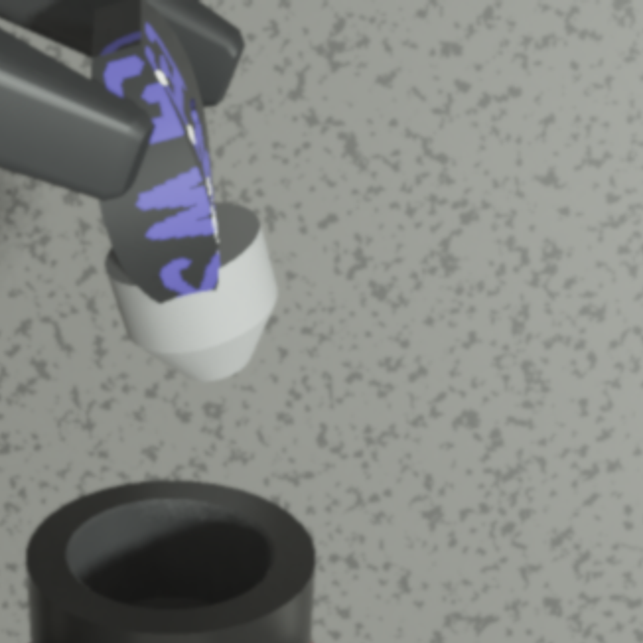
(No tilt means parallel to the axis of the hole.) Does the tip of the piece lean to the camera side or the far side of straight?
It leans to the far side, by 7°.
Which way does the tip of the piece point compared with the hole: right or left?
Right
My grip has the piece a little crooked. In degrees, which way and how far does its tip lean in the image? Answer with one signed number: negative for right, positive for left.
-15°
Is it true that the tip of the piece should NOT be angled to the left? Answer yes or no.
no
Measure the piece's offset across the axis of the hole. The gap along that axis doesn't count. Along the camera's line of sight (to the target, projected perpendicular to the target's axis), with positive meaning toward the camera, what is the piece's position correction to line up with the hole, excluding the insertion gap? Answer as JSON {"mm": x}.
{"mm": 30.7}
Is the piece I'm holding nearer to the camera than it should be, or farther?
It's farther than it should be.
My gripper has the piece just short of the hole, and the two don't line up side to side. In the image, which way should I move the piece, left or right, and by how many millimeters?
Left, 3.7 mm
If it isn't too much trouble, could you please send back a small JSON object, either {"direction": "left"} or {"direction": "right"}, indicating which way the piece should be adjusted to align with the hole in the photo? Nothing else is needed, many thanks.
{"direction": "left"}
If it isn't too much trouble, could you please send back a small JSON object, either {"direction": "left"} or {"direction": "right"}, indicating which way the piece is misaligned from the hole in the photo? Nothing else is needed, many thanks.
{"direction": "right"}
